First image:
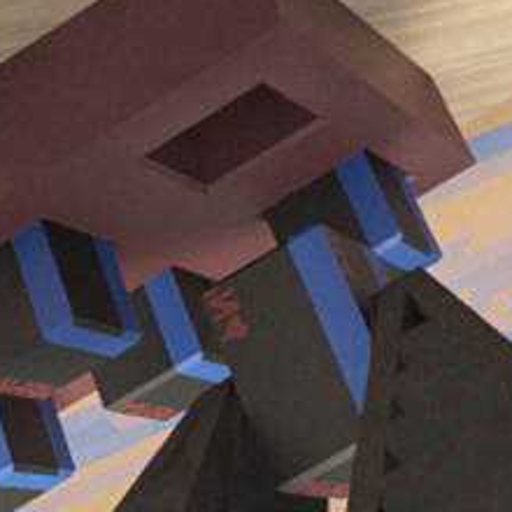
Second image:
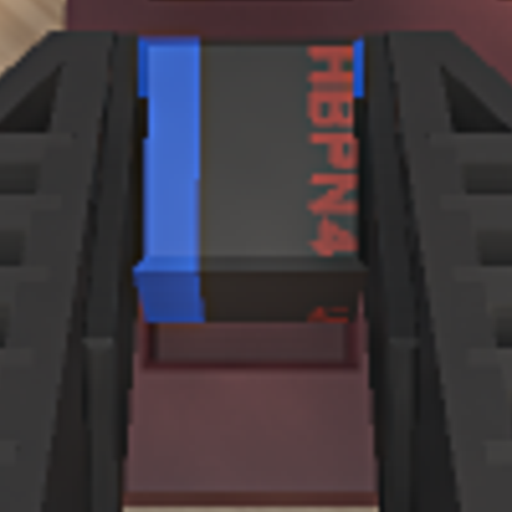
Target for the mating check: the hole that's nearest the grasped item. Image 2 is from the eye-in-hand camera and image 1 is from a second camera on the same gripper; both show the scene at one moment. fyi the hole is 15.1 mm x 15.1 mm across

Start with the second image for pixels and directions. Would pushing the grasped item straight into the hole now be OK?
Yes. It's lined up and straight, so guide it straight in.
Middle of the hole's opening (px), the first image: [234, 141]
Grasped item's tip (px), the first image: [288, 267]
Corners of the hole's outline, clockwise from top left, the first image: [142, 160], [261, 85], [320, 123], [209, 191]
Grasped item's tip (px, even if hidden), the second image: [250, 215]
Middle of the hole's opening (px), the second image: [250, 255]
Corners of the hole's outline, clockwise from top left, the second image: [153, 154], [347, 154], [351, 360], [149, 360]
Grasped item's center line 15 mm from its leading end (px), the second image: [250, 171]
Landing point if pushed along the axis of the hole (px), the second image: [250, 255]
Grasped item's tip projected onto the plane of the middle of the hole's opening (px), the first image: [234, 141]
